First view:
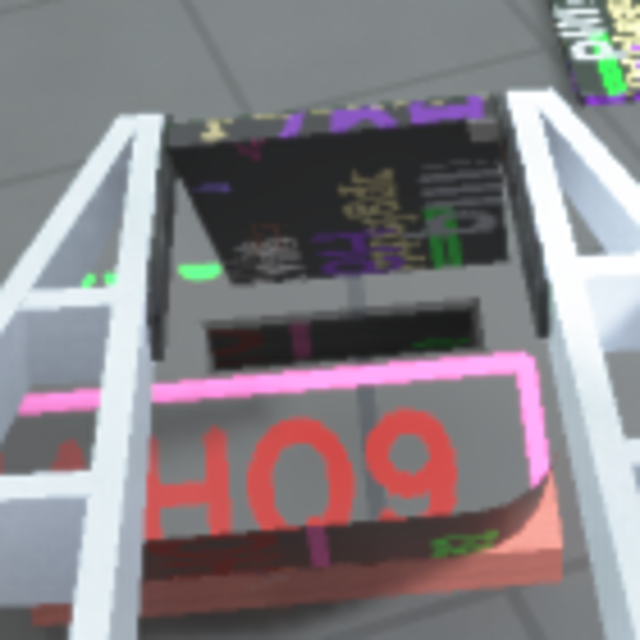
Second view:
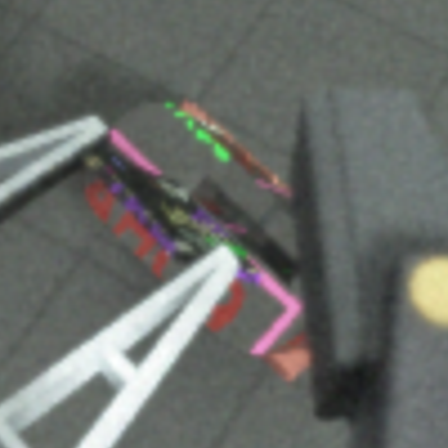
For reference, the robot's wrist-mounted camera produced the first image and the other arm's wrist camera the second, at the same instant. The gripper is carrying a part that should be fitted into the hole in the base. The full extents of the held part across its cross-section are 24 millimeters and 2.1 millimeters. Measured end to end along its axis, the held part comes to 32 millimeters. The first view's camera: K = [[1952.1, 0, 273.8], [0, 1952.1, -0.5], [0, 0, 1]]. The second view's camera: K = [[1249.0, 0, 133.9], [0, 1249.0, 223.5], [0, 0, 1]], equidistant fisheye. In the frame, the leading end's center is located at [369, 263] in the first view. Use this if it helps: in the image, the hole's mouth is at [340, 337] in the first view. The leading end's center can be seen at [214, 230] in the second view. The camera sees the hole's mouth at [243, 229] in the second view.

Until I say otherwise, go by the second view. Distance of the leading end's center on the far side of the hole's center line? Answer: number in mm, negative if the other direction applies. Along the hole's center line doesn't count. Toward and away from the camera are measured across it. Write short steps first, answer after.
The second view: leading end at [214, 230], hole at [243, 229]
The first view: leading end at [369, 263], hole at [340, 337]
Let g be the gap along the axis, d the offset away from the second view's camera, and s the offset downward in the second view
s ≈ 1.5 mm
In the second view it looks 4.6 mm out along the axis: 0.34 g + 0.94 d - 0.01 s = 4.6
In the first view it looks 6.1 mm out along the axis: 0.29 g - 0.45 d - 0.85 s = 6.1
Solving: g = 21.2 mm, d = -2.7 mm
=> -2.7
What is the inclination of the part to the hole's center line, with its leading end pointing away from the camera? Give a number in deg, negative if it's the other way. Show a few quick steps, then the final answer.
Leading end at [214, 230]
30 mm back along its center line: [133, 201]
If it were straight, that would be at [144, 212]
The difference has a component of 13.4 px farther from the camera
At about 6.2 px/mm, that's 13.4 / 6.2 = 2.2 mm
Its back end leans asin(2.2 / 30) = 4° that way, so its leading end points closer to the camera
=> -4
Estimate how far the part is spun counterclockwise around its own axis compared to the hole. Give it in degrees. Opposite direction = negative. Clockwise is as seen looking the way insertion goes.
-2
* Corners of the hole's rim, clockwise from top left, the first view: [204, 328], [473, 304], [478, 346], [207, 370]
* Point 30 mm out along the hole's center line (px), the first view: [332, 230]
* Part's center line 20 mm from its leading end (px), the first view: [345, 180]
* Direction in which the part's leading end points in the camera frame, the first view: [0.13, 0.44, 0.89]
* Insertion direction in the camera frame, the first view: [0.05, 0.45, 0.89]
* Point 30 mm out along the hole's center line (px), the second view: [184, 213]
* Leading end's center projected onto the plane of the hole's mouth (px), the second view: [254, 240]
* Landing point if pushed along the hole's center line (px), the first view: [371, 336]
